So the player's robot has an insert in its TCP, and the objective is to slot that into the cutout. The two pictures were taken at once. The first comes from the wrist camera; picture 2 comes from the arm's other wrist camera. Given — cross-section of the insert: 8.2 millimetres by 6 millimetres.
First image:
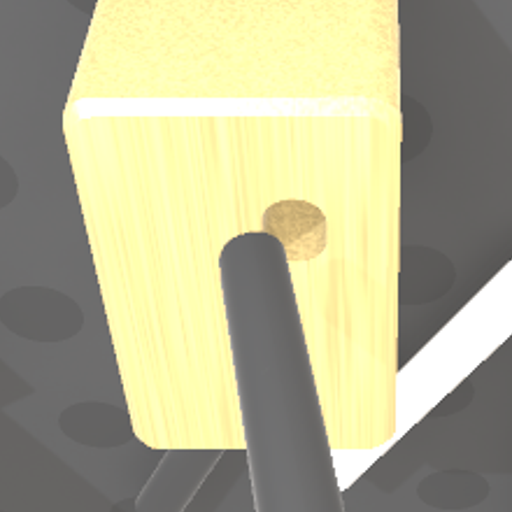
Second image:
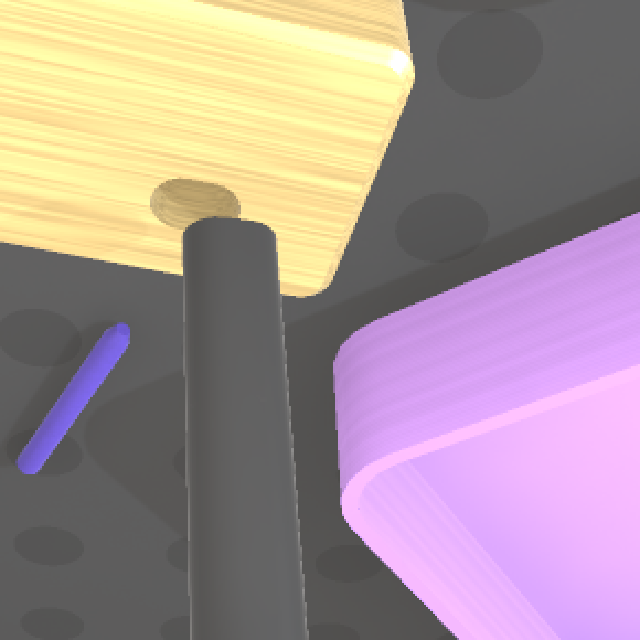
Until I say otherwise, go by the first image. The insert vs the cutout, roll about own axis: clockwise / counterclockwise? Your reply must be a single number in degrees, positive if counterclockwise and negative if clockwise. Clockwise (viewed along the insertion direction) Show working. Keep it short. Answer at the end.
Across its tip, its midline runs from (219, 271) to (286, 263)
Matched to the cutout, that would run from (219, 272) to (286, 263)
So it's rolled about 2° clockwise
=> -2
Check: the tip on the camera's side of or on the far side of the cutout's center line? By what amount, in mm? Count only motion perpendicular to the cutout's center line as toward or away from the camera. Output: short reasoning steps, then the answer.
The first image: tip at (253, 267), cutout at (294, 231)
The second image: tip at (229, 238), cutout at (195, 206)
Let g be the gap along the axis, d the offset away from the first image's camera, and s the offset to the right in the first image
s ≈ -3.5 mm
In the first image it looks 3.5 mm out along the axis: 0.71 g + 0.7 d + 0.02 s = 3.5
In the second image it looks 3.1 mm across the axis (right is positive): -0.96 d - 0.27 s = 3.1
Solving: g = 7.2 mm, d = -2.2 mm
=> camera's side, 2.2 mm
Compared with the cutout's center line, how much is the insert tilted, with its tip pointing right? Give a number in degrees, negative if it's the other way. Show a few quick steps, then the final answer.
Tip at (253, 267)
20 mm back along its center line: (284, 434)
If it were straight, that would be at (233, 457)
The difference has a component of 49.1 px right
At about 13.1 px/mm, that's 49.1 / 13.1 = 3.7 mm
Its tail end leans asin(3.7 / 20) = 11° that way, so its tip points left
=> -11
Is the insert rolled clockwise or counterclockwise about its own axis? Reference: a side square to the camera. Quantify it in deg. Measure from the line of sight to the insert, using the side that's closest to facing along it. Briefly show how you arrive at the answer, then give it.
Across its tip, its midline runs from (219, 271) to (286, 263)
Square to the camera, that would run from (220, 274) to (286, 261)
So it's rolled about 6° clockwise
=> clockwise, 6°
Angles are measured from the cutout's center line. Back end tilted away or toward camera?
toward
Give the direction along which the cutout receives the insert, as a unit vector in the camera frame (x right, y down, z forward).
[0.00, -0.67, 0.74]
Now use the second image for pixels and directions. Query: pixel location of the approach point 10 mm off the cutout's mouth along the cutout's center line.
(190, 281)
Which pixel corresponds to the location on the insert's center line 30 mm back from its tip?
(246, 580)
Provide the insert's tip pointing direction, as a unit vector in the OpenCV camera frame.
[-0.06, -0.82, 0.57]
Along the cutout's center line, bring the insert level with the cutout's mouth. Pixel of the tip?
(231, 186)
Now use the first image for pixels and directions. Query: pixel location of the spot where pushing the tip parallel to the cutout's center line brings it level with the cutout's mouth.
(258, 211)
